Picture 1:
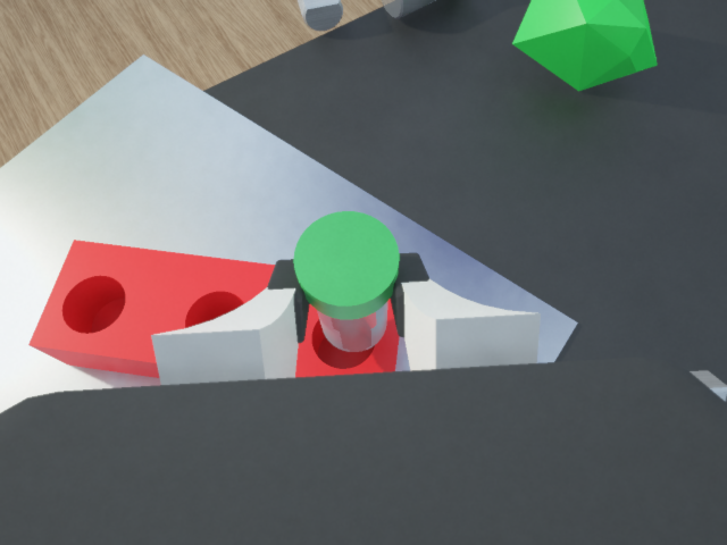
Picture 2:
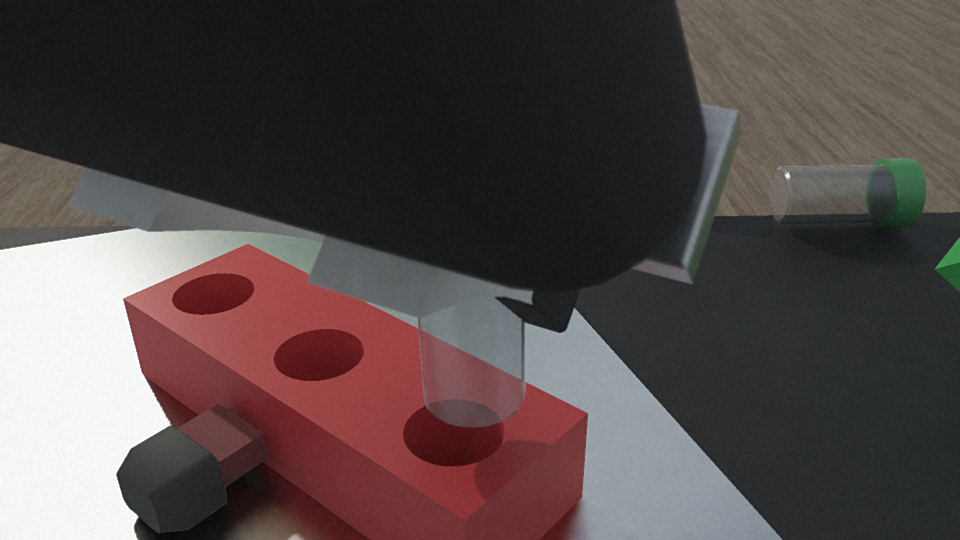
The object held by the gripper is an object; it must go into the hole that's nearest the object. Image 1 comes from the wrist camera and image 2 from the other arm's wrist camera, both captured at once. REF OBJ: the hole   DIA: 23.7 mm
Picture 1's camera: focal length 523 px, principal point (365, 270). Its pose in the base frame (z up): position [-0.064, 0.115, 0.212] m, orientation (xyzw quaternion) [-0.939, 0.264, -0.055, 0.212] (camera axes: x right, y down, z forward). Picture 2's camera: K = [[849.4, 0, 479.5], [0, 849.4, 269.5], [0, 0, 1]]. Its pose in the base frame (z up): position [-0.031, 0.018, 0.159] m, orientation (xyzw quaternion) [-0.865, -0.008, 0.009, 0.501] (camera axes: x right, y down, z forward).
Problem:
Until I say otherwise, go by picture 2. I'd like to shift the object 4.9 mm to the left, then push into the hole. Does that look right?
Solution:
Yes. It's already straight, so go ahead.
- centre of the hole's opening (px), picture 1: (343, 337)
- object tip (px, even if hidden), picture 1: (354, 321)
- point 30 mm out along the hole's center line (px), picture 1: (339, 307)
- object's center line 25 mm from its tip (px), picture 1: (351, 295)
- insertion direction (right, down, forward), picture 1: [0.01, 0.43, 0.90]
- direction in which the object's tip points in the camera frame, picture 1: [0.02, 0.41, 0.91]
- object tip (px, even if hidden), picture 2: (474, 397)
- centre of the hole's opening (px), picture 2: (453, 431)
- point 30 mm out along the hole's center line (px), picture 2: (450, 323)
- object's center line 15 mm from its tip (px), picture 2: (472, 343)
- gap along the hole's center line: 10.0 mm
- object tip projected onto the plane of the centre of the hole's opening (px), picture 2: (475, 430)
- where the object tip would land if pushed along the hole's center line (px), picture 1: (355, 330)
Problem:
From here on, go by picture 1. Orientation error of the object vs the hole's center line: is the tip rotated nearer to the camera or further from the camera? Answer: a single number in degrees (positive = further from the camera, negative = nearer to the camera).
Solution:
1
